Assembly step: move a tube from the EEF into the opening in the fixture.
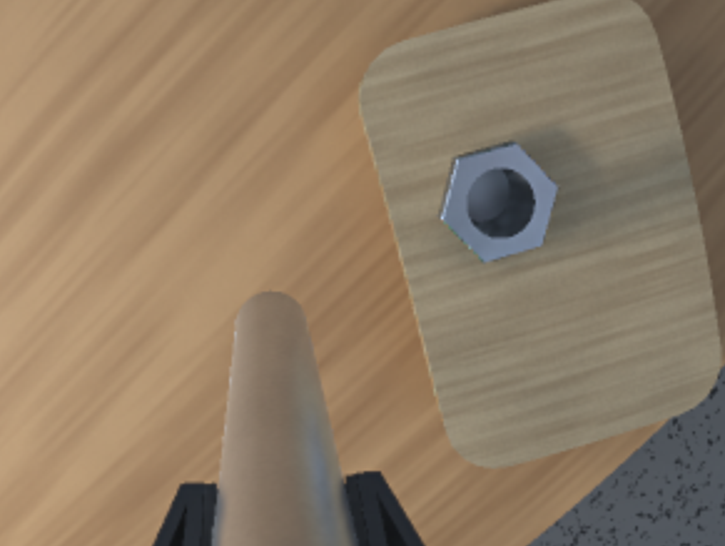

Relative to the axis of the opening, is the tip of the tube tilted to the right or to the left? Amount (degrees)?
6° left

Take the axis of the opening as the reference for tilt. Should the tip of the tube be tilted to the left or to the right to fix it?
The tip should be tilted to the right.

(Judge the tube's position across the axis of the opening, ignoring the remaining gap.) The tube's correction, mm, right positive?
44.1 mm

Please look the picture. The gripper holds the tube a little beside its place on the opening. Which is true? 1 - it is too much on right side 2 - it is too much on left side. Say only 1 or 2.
2

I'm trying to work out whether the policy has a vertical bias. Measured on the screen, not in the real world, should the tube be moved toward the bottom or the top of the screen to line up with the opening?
Top

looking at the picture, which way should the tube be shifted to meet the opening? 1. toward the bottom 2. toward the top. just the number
2
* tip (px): (271, 326)
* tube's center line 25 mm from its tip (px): (273, 366)
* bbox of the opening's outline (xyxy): [466, 168, 534, 238]
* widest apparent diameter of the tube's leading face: 71 px
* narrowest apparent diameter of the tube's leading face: 69 px
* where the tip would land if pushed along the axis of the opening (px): (278, 304)
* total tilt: 6°
